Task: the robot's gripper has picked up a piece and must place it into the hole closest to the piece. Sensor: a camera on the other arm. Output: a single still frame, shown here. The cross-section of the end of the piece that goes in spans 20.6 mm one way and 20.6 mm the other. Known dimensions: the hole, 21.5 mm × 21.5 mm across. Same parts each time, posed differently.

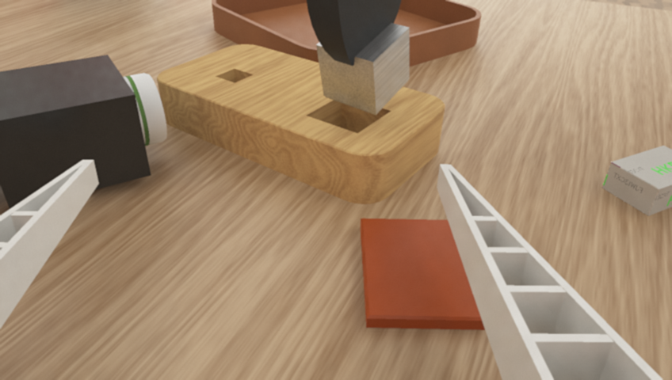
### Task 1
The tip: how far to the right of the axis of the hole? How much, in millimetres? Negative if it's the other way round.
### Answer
6
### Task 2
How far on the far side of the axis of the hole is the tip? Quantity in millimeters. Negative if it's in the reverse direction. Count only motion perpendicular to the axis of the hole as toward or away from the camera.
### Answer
-2
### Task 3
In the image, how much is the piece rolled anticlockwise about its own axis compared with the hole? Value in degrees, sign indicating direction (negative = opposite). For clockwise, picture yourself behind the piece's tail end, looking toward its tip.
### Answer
0
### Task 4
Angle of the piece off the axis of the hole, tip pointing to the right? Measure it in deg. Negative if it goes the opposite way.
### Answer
6

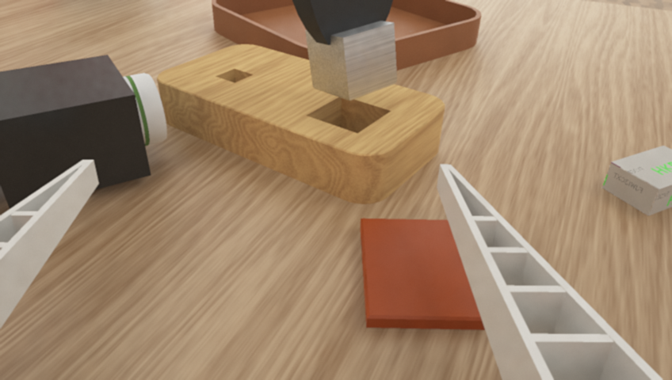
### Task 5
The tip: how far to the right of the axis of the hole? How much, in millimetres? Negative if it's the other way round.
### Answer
1
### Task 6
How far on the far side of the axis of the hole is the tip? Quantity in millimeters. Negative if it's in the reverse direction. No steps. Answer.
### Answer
2
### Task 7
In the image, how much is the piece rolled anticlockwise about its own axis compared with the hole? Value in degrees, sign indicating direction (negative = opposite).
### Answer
-17
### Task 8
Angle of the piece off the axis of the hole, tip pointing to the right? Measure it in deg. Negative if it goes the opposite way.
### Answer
8

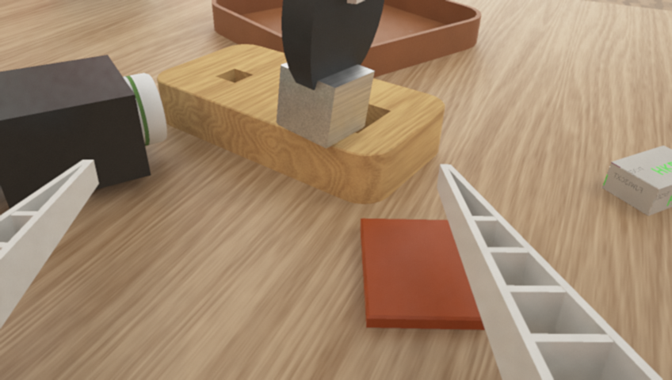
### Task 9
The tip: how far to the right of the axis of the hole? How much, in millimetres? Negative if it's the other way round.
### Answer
-9
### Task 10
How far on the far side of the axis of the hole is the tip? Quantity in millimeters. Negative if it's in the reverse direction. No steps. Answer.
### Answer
-14
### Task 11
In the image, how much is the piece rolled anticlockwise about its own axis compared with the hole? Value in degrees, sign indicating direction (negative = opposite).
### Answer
-1
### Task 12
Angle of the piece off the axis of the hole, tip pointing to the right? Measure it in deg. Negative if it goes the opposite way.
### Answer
-6
